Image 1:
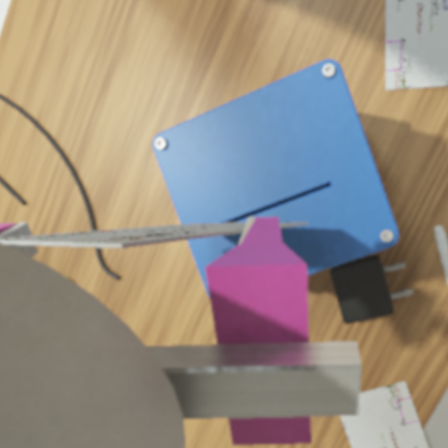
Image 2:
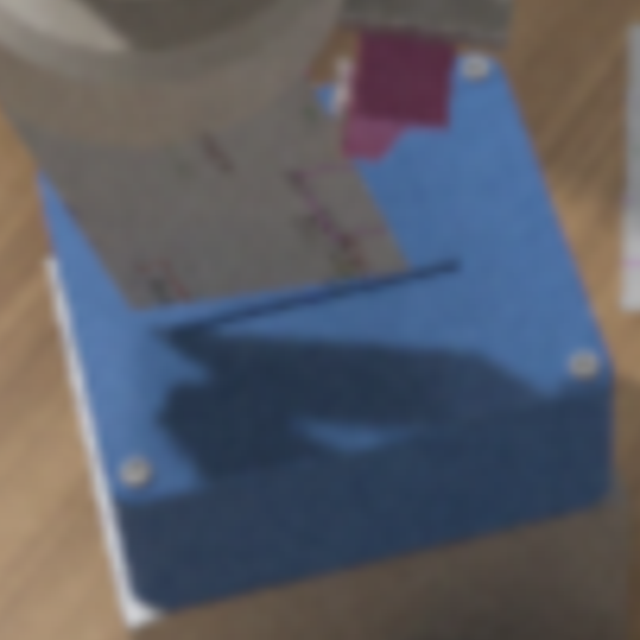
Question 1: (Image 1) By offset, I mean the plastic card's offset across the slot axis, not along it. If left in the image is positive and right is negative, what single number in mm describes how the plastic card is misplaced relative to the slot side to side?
+7 mm
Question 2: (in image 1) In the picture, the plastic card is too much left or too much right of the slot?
Too much left
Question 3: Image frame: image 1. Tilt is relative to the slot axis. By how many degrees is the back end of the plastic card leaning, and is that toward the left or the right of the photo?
16.2°, toward the left.
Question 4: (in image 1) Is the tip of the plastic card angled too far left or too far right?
Too far right
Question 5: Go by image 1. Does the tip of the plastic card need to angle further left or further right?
Further left
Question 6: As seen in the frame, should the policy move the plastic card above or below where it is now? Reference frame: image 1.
Above
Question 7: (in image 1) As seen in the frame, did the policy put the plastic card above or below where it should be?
Below
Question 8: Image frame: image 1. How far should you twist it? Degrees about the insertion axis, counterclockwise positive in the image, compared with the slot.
+18.6
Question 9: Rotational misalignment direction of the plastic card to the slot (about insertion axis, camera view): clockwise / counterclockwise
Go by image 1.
clockwise
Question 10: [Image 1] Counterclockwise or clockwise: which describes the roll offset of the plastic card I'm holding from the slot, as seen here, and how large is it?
Clockwise, 18.6°.
